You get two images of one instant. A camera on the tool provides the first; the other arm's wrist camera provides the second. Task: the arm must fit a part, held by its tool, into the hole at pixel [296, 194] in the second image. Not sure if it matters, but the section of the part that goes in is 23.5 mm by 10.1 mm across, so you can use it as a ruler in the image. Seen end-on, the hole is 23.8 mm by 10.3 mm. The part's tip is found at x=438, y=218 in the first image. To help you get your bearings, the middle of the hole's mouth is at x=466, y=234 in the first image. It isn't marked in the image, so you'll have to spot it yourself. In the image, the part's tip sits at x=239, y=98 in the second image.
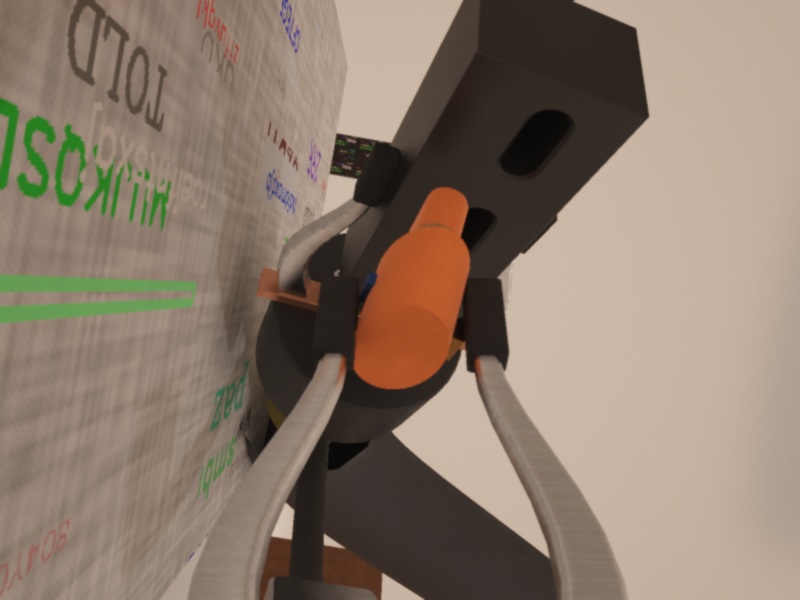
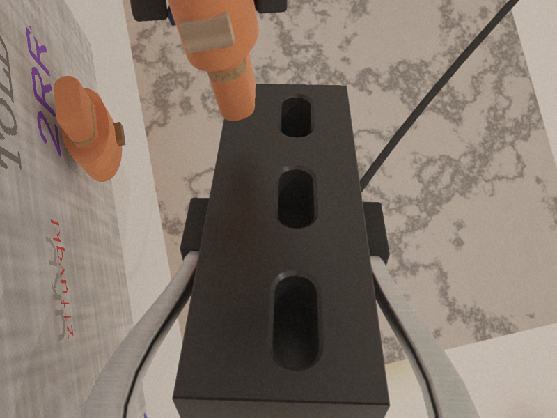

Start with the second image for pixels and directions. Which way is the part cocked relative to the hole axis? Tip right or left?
Right
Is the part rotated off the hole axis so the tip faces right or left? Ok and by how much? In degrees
Right, 10.1°
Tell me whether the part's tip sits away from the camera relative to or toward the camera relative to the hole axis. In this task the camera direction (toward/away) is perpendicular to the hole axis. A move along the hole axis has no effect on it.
Away
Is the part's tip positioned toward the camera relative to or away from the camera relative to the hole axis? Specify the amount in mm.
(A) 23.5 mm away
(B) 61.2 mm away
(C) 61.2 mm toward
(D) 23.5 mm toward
A
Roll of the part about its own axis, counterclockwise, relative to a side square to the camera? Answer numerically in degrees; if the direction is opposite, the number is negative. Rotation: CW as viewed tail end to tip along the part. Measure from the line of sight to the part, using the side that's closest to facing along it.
-10.5
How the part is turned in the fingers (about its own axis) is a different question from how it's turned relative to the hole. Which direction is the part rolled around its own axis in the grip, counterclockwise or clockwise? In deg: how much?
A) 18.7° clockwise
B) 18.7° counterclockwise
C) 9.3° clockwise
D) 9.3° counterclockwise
A
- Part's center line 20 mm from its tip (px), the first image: x=419, y=279
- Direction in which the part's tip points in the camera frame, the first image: [0.25, -0.78, 0.58]
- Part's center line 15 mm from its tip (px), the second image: x=226, y=51
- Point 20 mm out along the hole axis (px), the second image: x=298, y=139
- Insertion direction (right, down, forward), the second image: [-0.01, 0.68, 0.73]
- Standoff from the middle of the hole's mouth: 16.8 mm
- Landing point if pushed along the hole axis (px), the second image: x=242, y=143
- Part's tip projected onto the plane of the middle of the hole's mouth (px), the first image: x=442, y=168
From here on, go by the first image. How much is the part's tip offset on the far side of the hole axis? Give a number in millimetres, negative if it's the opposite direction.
-27.4
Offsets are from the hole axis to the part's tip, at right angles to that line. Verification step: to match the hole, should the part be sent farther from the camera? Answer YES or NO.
YES
